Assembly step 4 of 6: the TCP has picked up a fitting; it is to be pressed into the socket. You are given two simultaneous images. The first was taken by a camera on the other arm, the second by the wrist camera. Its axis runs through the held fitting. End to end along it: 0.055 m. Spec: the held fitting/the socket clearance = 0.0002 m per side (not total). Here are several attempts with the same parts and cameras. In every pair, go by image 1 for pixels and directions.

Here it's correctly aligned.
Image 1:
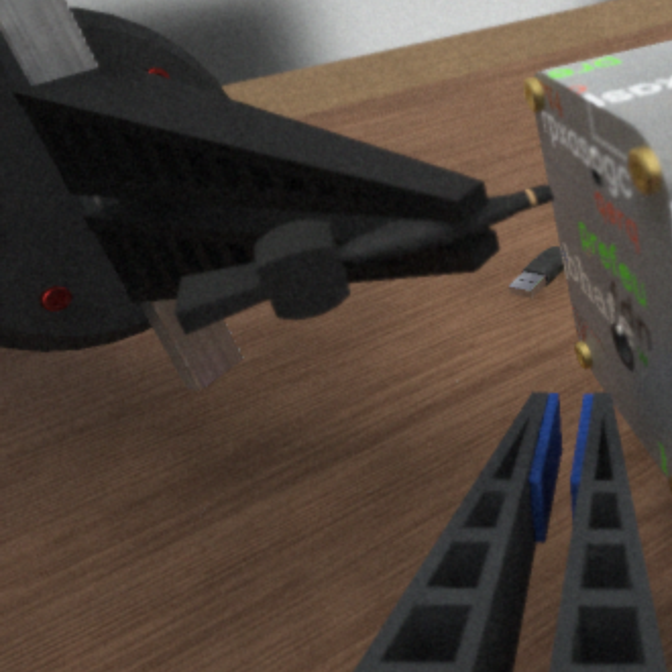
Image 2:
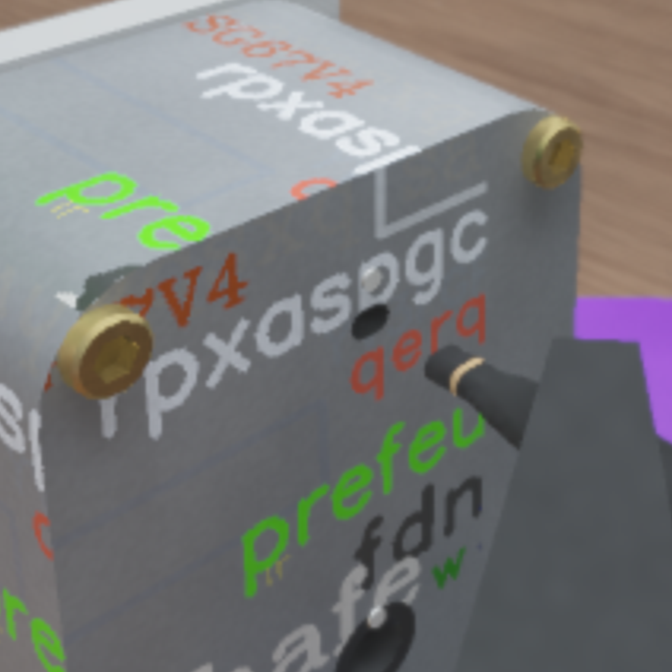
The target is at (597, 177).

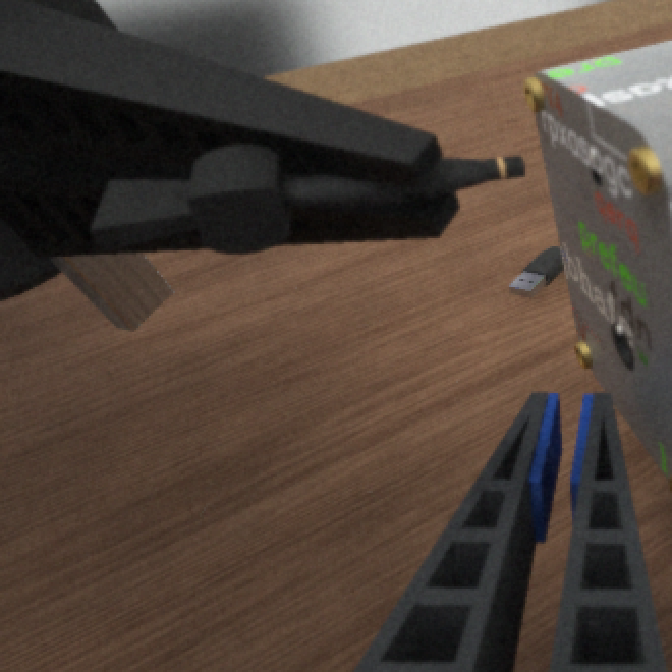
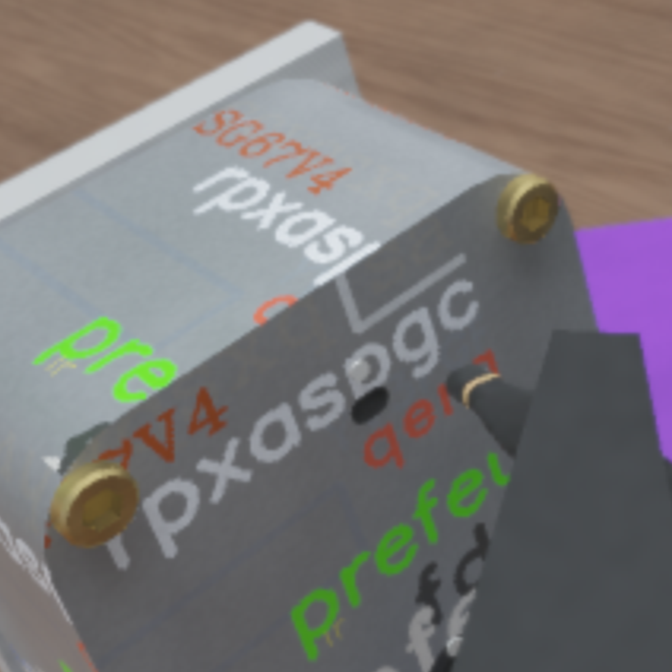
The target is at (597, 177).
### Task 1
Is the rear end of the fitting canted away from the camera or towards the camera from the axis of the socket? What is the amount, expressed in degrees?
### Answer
away, 2°
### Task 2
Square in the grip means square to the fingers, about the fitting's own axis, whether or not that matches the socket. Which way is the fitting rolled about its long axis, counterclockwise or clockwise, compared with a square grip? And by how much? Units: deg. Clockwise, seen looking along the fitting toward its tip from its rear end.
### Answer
counterclockwise, 1°
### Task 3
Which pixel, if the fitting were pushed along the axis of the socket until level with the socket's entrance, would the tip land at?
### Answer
(598, 144)

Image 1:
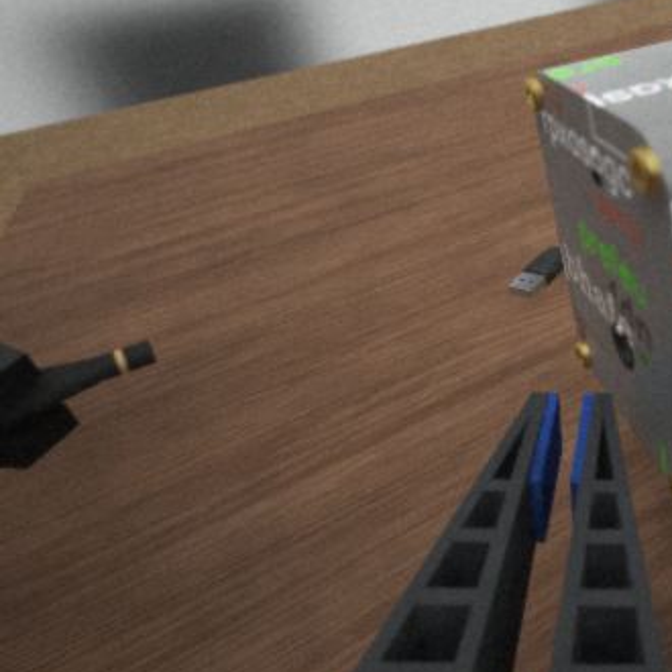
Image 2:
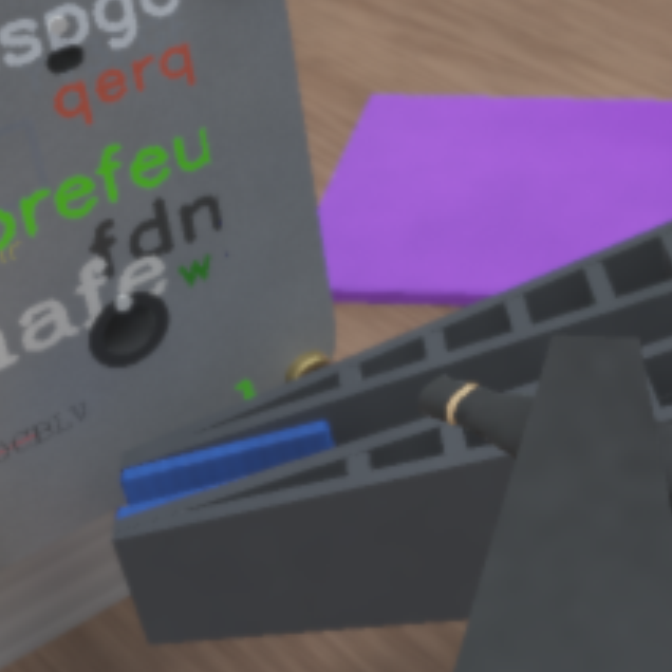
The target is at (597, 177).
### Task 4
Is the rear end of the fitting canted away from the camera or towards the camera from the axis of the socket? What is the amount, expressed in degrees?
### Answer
towards, 17°
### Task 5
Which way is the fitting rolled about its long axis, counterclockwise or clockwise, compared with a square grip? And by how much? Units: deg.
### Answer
counterclockwise, 3°
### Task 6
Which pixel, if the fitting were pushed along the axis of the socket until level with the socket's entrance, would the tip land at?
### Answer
(600, 204)

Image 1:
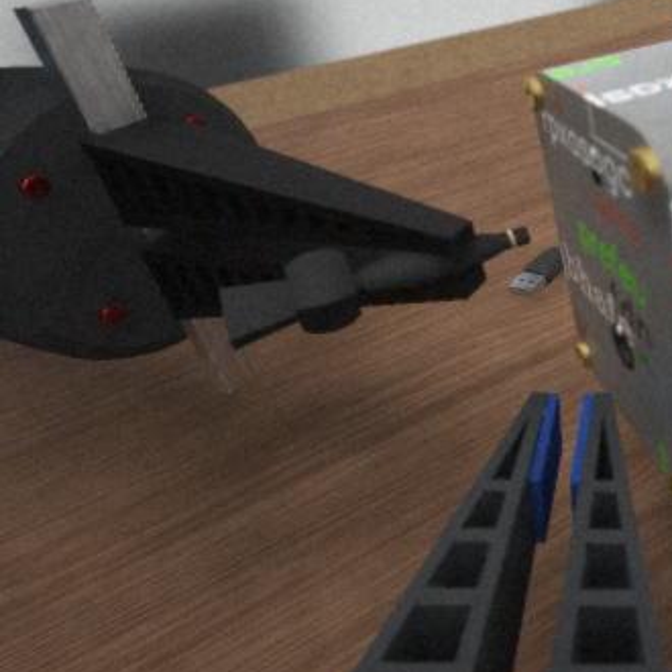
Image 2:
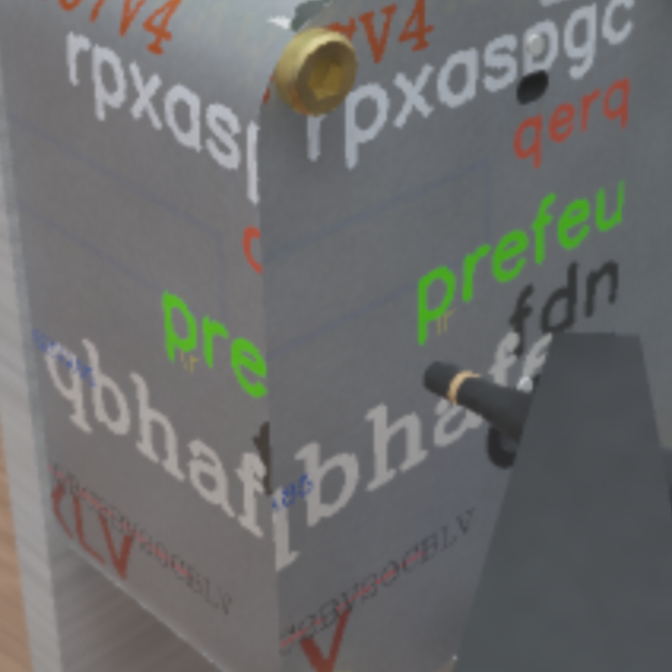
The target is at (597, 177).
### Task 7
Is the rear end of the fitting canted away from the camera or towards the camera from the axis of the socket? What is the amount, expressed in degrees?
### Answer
towards, 3°
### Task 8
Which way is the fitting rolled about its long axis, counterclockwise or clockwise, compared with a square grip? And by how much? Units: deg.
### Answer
clockwise, 30°
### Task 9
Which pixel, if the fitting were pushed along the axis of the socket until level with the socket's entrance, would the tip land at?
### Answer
(569, 220)

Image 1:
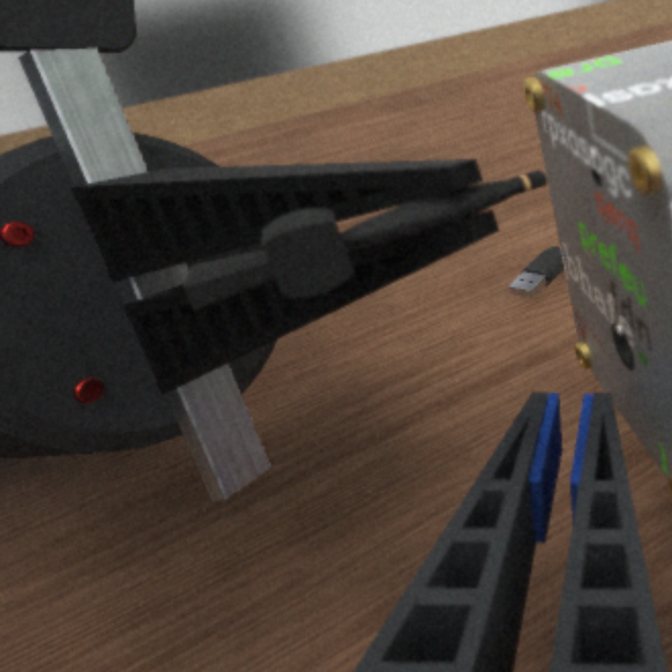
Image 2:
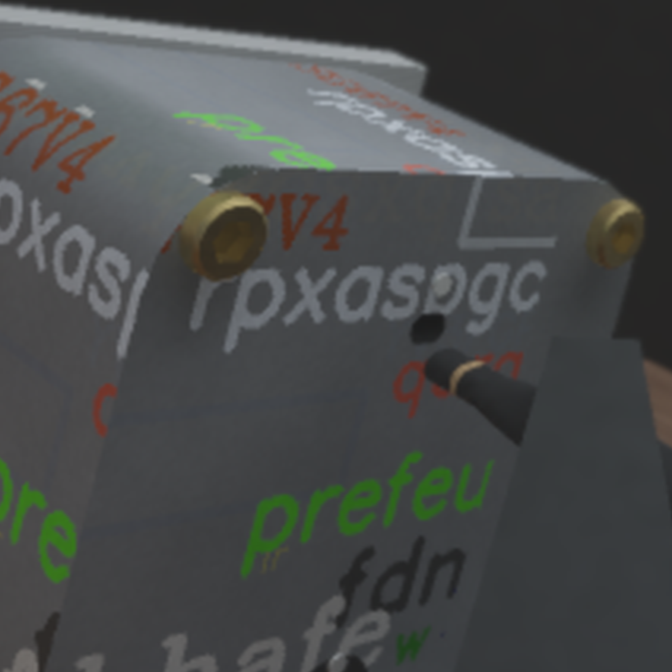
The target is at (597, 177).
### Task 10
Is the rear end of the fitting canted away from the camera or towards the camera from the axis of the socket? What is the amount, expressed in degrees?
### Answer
towards, 2°
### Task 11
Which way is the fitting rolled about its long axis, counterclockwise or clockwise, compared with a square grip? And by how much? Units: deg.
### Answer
clockwise, 11°
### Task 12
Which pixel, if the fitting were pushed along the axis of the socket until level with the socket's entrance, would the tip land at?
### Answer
(583, 165)

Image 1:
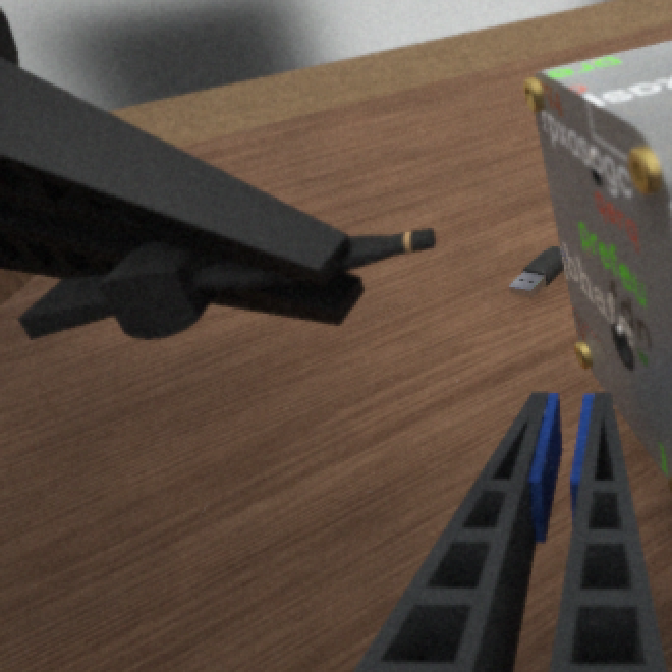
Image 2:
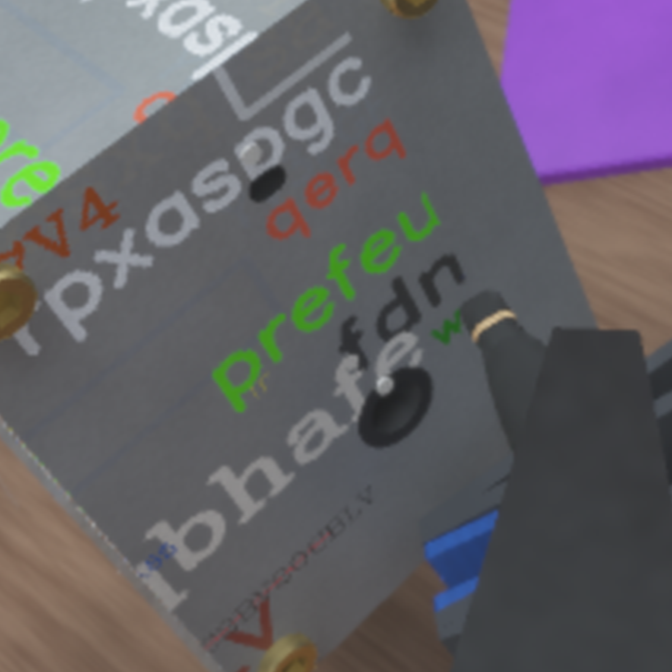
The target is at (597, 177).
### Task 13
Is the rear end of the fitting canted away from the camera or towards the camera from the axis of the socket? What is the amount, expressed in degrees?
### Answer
away, 15°
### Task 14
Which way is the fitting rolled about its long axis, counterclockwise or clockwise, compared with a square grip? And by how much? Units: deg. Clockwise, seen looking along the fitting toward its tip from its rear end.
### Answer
counterclockwise, 24°
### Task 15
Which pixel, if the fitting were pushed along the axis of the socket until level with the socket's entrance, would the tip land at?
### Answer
(603, 184)
